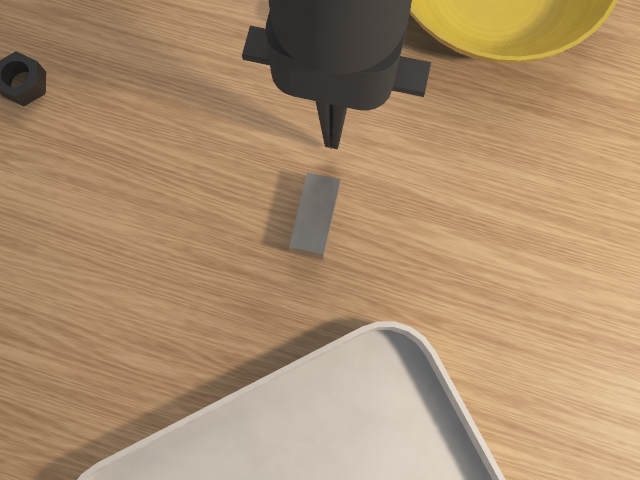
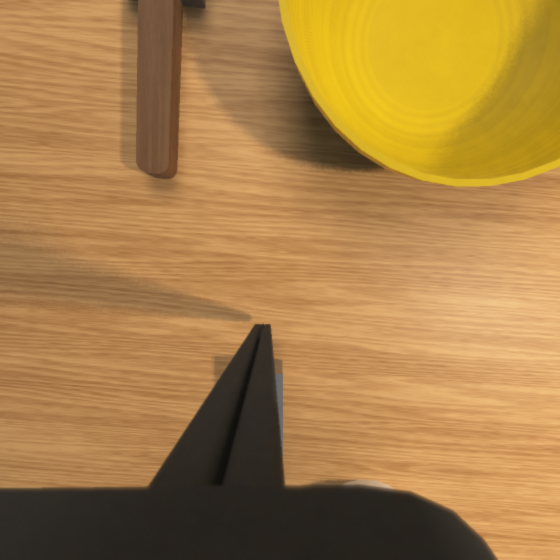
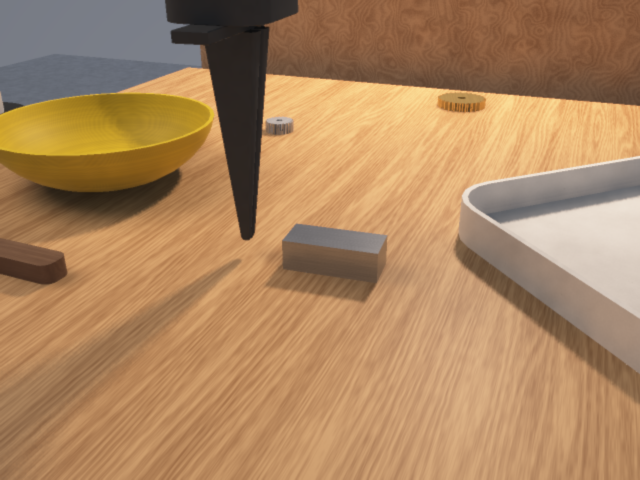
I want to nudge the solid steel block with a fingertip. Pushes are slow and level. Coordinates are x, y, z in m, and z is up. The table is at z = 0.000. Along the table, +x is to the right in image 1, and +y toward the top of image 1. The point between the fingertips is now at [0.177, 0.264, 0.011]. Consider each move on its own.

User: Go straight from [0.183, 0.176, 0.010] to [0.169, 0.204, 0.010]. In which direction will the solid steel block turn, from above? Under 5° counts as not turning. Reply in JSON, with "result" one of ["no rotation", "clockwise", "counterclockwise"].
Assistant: {"result": "clockwise"}

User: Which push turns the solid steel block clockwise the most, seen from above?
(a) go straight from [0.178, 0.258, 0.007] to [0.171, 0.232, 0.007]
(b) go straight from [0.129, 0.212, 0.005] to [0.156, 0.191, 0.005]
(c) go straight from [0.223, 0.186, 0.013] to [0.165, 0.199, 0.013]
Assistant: (c)

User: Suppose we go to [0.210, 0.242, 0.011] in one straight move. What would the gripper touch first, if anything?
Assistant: Nothing

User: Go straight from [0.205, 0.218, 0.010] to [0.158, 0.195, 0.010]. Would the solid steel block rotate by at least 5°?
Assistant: Yes.

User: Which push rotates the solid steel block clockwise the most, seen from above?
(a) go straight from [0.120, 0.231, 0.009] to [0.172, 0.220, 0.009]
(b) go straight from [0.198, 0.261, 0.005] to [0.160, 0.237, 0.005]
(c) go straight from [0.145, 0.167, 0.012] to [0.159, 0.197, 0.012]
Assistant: (a)

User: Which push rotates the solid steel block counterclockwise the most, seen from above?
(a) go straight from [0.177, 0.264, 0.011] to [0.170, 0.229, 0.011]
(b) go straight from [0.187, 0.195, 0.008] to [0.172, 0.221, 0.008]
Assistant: (b)
